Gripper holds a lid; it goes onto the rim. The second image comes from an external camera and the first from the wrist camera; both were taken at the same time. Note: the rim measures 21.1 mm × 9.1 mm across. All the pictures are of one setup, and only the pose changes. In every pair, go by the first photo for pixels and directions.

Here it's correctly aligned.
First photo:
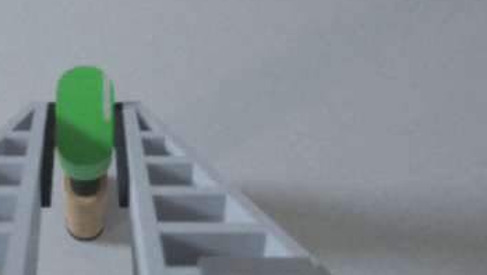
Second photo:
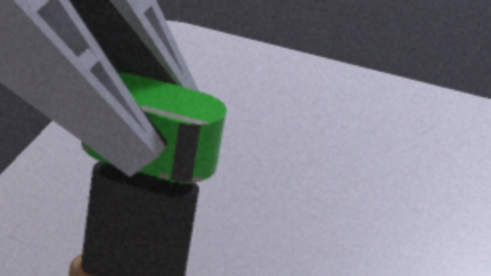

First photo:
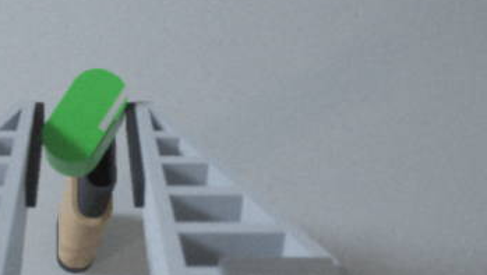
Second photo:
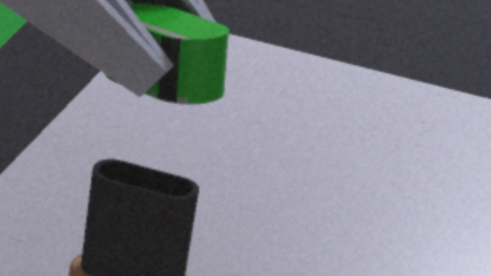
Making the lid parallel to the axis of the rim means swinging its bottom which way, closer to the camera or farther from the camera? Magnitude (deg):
closer, 8°
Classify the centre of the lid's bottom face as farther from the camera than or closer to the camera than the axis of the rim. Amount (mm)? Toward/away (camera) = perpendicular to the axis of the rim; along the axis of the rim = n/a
closer, 2.4 mm
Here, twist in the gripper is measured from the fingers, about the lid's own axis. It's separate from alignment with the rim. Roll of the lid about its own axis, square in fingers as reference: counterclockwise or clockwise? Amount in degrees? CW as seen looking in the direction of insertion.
clockwise, 31°
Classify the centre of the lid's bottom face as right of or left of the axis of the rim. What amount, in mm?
left, 5.9 mm
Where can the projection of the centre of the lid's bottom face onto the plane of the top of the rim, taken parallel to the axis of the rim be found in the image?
(78,158)
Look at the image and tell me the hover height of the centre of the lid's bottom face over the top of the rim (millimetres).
17.0 mm

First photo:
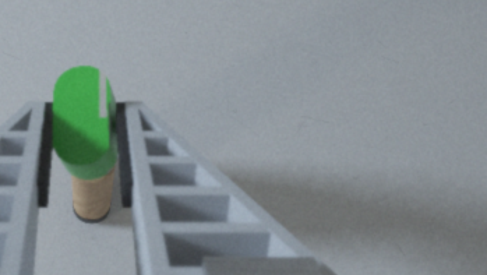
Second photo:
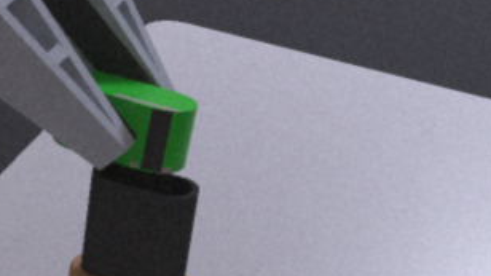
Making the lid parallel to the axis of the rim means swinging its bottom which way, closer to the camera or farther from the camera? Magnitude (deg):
0°
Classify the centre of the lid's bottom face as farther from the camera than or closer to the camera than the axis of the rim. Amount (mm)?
closer, 6.5 mm
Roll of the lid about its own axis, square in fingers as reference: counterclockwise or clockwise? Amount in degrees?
0°
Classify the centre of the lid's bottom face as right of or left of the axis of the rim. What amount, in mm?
left, 0.9 mm
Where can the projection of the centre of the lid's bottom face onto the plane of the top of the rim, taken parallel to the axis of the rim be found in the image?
(89,136)
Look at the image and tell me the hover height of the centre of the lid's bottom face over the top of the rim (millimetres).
3.5 mm

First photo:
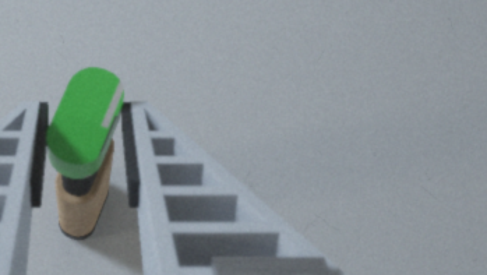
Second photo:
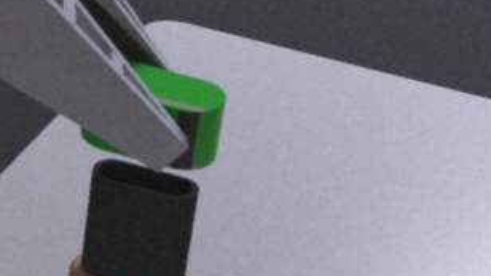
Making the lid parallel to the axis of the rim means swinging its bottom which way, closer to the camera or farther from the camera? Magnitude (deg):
0°
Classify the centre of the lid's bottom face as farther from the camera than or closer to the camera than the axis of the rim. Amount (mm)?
closer, 0.4 mm
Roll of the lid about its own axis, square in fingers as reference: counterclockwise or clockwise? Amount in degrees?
clockwise, 22°
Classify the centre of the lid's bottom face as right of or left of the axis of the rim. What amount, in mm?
left, 0.2 mm
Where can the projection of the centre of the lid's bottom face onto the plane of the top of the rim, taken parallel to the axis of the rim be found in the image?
(84,140)
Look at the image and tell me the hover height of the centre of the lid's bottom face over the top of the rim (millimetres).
7.2 mm

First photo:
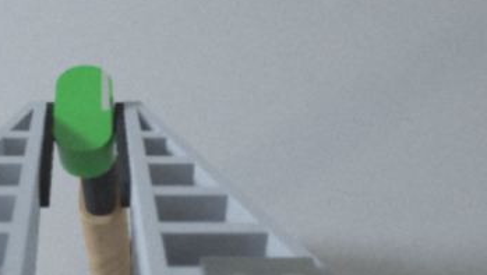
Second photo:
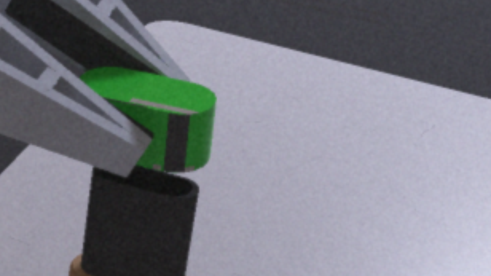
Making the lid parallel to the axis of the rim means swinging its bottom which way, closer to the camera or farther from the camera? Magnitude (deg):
closer, 3°
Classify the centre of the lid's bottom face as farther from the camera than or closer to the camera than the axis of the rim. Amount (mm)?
closer, 1.8 mm
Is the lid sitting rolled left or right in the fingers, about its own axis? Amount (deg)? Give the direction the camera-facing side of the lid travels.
left, 1°
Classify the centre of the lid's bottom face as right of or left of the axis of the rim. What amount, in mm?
left, 1.7 mm
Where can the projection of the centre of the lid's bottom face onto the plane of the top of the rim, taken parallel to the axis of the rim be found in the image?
(89,146)
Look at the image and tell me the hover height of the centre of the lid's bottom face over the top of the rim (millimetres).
5.2 mm
